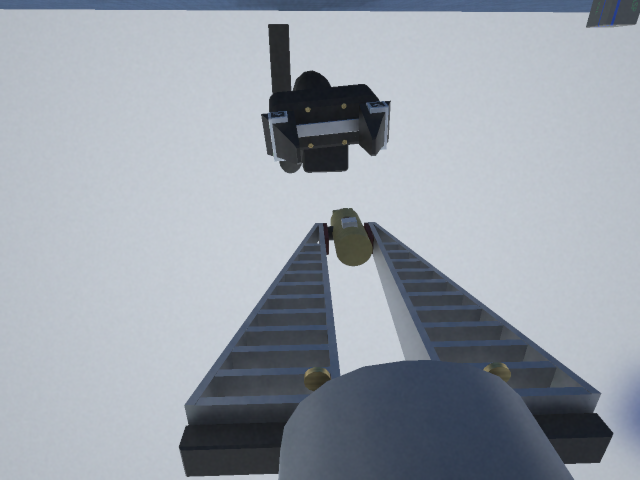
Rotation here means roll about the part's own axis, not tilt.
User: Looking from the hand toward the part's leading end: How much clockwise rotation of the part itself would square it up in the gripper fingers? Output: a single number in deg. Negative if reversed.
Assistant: 6
